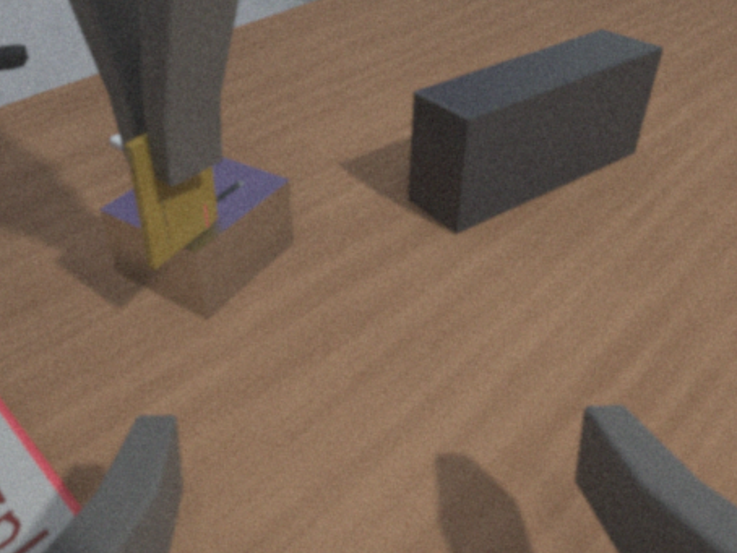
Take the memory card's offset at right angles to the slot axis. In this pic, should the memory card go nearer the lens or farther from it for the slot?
Farther
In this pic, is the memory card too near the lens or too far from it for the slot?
Too near
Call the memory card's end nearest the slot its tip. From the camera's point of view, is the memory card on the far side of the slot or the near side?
The near side
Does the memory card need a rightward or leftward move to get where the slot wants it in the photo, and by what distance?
Rightward, 9 mm
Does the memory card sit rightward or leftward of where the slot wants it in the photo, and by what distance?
Leftward, 9 mm
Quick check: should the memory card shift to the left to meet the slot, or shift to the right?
It should shift to the right.
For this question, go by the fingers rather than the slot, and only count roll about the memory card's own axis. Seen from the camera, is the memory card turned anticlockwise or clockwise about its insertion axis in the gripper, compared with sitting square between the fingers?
Anticlockwise
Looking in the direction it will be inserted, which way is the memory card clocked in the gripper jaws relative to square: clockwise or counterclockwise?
Counterclockwise
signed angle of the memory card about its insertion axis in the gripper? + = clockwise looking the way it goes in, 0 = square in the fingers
-13°
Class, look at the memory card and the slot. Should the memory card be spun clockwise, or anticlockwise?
clockwise
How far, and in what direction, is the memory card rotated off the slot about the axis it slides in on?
4 degrees counterclockwise
